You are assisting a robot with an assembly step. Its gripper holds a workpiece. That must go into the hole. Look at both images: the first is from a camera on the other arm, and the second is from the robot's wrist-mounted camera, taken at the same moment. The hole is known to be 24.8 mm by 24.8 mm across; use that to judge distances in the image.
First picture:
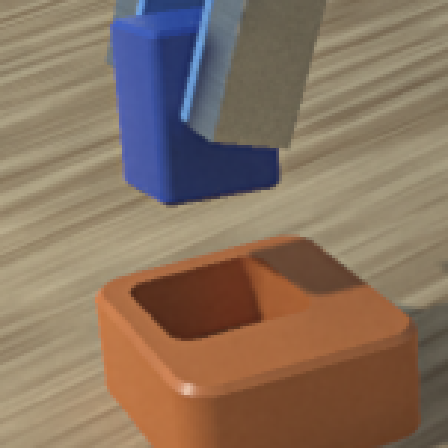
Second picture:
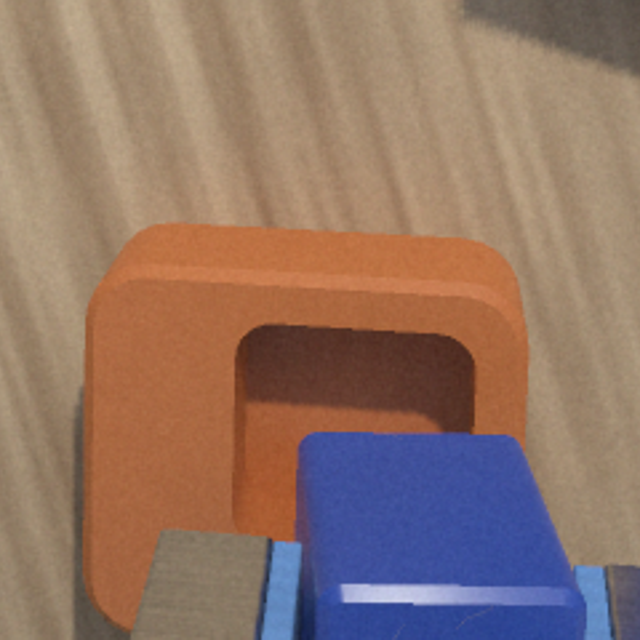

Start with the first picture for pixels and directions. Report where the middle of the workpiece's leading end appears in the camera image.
(201, 186)
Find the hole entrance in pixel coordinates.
(218, 296)
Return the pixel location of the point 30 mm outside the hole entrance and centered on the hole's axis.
(203, 126)
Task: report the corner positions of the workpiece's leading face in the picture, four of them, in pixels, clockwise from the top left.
(128, 184), (231, 166), (277, 187), (168, 206)
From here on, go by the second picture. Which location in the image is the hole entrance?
(351, 443)
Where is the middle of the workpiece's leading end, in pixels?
(405, 531)
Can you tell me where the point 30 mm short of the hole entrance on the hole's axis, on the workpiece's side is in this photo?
(336, 578)
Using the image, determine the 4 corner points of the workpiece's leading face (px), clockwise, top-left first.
(307, 436), (511, 439), (501, 624), (302, 621)
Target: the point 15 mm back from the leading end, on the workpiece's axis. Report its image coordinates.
(426, 621)
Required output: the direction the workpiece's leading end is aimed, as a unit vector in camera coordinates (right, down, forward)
[0.01, -0.21, 0.98]
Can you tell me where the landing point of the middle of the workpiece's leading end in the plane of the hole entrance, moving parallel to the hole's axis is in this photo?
(407, 457)
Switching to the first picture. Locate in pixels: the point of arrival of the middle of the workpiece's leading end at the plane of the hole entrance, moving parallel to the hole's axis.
(210, 282)
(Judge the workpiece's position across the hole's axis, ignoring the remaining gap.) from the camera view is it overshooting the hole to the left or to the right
to the left
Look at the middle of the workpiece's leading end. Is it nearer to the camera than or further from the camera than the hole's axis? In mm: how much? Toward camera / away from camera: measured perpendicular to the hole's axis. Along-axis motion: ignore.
further, 6 mm
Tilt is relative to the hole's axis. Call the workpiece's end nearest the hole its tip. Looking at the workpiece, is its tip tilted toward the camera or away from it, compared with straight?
toward
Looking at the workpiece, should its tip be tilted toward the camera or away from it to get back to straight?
away
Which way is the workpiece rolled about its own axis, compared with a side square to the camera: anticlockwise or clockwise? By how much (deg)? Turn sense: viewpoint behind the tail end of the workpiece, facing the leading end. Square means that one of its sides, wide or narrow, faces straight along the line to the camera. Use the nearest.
anticlockwise, 21 degrees
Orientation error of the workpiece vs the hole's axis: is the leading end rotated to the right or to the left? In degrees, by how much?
left, 1 degree
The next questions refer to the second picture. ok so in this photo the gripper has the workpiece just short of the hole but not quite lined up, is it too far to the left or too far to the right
too far to the right
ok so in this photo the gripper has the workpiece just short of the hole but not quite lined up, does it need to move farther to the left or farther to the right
farther to the left
